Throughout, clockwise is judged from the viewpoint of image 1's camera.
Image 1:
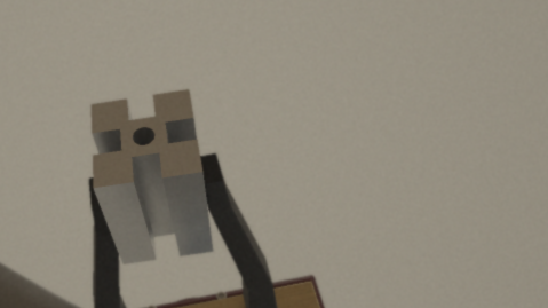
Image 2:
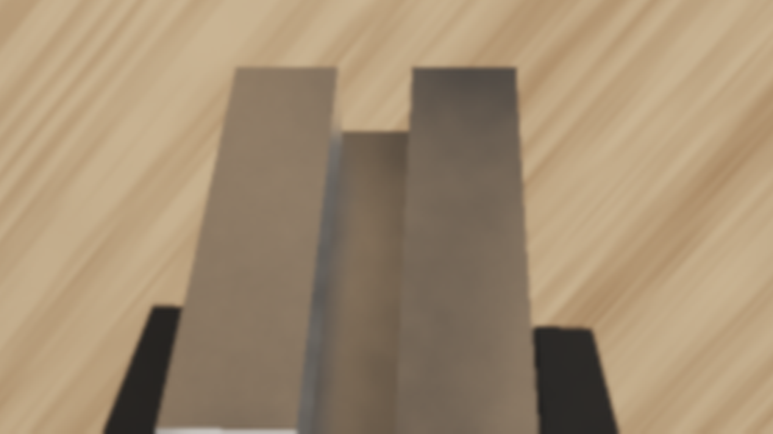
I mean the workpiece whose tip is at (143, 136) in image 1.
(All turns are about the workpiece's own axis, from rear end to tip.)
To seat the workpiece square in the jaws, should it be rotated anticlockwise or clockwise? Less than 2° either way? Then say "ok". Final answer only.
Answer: anticlockwise

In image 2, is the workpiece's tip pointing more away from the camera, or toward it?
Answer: away
